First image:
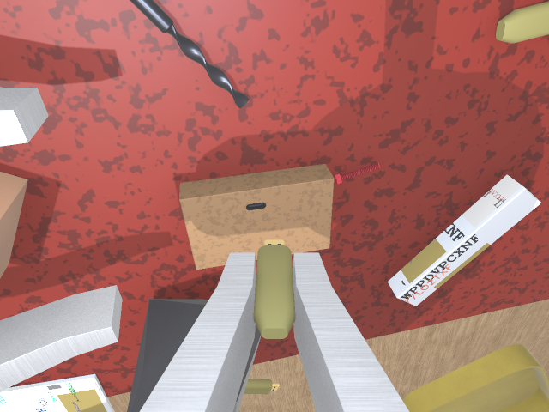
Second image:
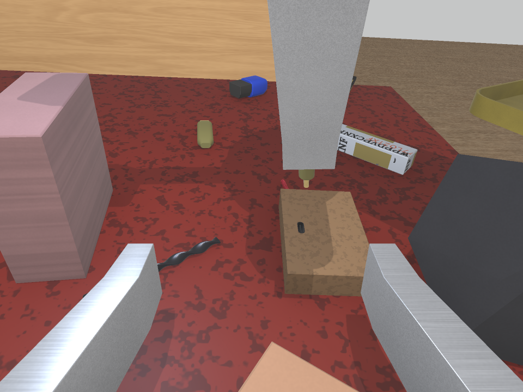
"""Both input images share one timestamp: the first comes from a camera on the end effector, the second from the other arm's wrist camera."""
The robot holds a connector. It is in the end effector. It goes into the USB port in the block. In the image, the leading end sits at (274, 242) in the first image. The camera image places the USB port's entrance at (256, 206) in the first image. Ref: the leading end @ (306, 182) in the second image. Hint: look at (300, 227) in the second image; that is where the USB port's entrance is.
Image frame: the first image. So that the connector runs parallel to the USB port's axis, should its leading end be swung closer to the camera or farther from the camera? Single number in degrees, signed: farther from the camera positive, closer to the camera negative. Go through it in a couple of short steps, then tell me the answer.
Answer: Leading end at (274, 242)
30 mm back along its center line: (274, 294)
If it were straight, that would be at (290, 300)
The difference has a component of 8.3 px closer to the camera
At about 1.94 px/mm, that's 8.3 / 1.94 = 4.3 mm
Its tail end leans asin(4.3 / 30) = 8° that way, so its leading end points farther from the camera
=> -8
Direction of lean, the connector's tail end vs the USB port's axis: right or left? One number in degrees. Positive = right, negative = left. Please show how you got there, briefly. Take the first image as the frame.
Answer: Leading end at (274, 242)
30 mm back along its center line: (274, 294)
If it were straight, that would be at (290, 300)
The difference has a component of 14.1 px left
At about 3.01 px/mm, that's 14.1 / 3.01 = 4.7 mm
Its tail end leans asin(4.7 / 30) = 9° that way, so its leading end points right
=> -9
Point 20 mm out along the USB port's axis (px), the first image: (262, 234)
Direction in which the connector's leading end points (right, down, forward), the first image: [0.00, -0.49, 0.87]
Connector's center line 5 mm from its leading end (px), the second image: (306, 175)
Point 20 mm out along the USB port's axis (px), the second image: (305, 196)
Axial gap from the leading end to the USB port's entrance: 26.2 mm
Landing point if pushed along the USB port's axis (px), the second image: (299, 223)
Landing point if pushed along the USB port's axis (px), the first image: (264, 204)
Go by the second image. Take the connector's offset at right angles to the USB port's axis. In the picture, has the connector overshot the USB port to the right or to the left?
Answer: It has overshot to the left.
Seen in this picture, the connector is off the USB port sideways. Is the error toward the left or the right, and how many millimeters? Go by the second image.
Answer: Toward the left, 0.9 mm
